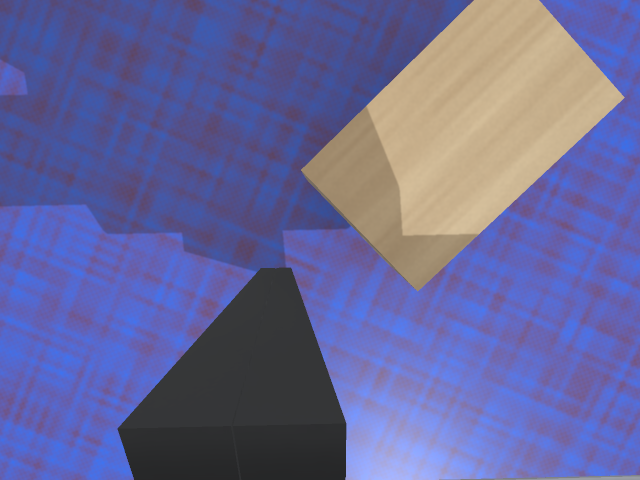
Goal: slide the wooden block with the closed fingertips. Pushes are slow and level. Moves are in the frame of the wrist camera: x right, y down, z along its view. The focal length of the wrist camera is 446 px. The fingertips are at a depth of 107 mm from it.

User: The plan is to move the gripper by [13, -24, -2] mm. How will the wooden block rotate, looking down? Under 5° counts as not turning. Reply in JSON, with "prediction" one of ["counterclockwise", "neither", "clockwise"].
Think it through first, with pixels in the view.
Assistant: The push goes from [278, 291] to [333, 189].
In the view, it goes mostly up.
The center of mass is at [432, 147]. Projected to the push's height, it's at [424, 150].
The push's line passes left of the center of mass.
Pushing up, left of the center of mass, turns it clockwise.
Answer: {"prediction": "clockwise"}
